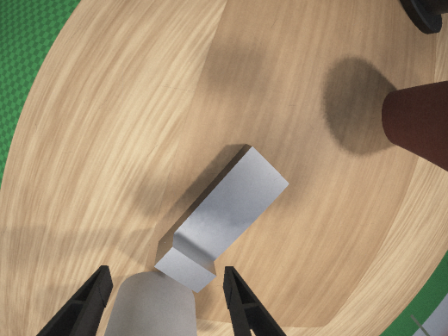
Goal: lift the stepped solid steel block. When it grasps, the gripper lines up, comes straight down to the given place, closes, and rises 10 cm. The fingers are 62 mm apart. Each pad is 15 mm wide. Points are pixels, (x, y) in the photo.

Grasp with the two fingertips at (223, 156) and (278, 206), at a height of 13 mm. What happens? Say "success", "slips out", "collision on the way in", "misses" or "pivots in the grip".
pivots in the grip
